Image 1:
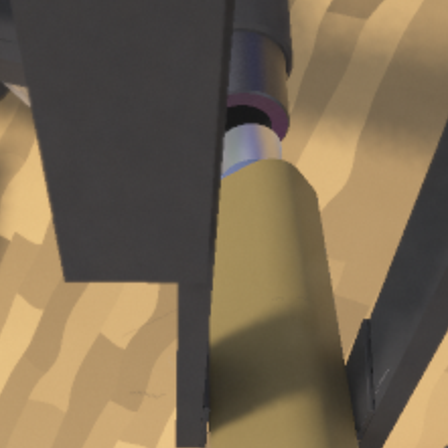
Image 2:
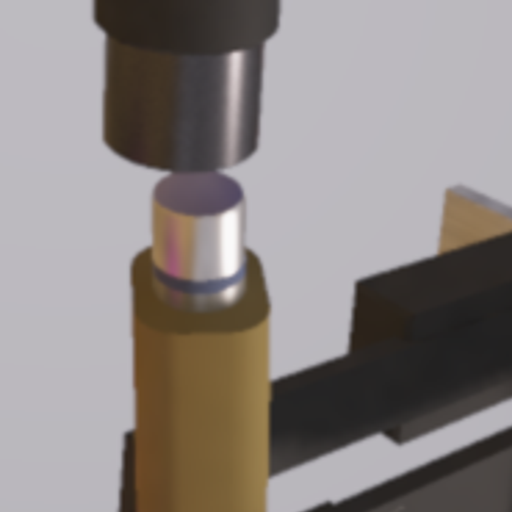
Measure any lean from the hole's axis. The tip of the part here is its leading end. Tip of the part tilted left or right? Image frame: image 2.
Left

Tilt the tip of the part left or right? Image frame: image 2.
Right

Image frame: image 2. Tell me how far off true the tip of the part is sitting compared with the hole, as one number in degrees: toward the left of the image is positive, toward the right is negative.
3°

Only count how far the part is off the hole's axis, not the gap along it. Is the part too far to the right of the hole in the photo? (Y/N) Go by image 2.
Y

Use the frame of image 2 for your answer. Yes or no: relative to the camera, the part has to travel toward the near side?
Yes

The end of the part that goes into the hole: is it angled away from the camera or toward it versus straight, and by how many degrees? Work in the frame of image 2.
Toward the camera, 5°

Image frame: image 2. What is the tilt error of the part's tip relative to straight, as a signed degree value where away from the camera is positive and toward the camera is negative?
-5°
